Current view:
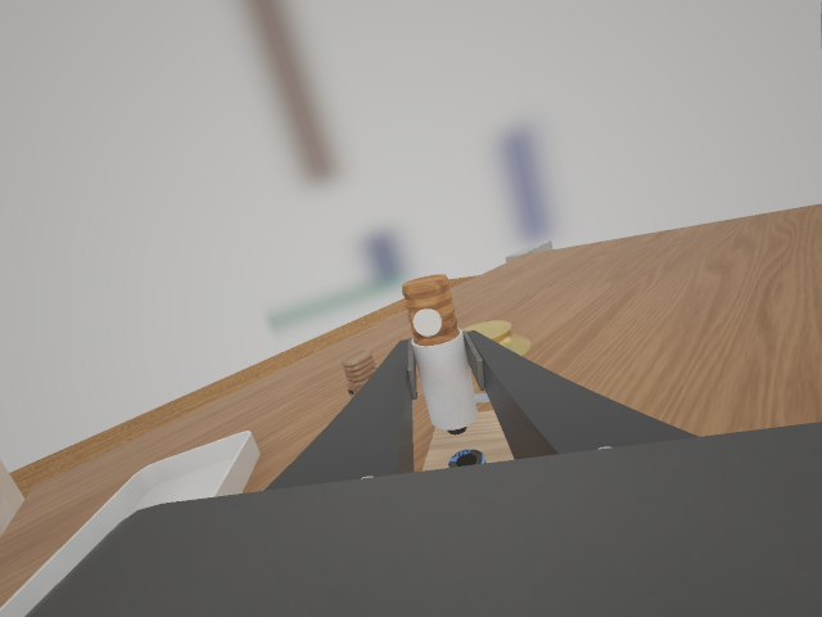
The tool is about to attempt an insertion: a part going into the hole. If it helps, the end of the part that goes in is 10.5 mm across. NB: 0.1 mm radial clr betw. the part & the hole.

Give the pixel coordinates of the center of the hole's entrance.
[466, 460]
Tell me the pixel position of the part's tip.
[457, 428]
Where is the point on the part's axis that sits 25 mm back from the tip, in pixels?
[447, 384]
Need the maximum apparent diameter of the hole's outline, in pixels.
21
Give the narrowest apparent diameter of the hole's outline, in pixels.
14
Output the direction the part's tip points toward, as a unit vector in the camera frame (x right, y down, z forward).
[0.22, 0.94, 0.24]
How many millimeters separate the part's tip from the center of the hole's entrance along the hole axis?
18 mm
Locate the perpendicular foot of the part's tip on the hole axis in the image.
[457, 430]
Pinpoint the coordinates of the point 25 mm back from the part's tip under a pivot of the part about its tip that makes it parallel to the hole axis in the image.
[443, 384]
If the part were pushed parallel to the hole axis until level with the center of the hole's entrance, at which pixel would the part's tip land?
[465, 458]
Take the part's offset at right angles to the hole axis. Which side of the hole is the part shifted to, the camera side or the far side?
The far side, 2 mm.
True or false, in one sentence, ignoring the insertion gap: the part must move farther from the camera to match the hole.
False, it must not move farther from the camera.
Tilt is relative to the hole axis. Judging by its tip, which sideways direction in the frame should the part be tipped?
Right
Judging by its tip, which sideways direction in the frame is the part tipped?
Left
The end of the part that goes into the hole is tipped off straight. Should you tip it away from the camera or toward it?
toward
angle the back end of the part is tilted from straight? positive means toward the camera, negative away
+2°
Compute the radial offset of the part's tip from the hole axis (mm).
2
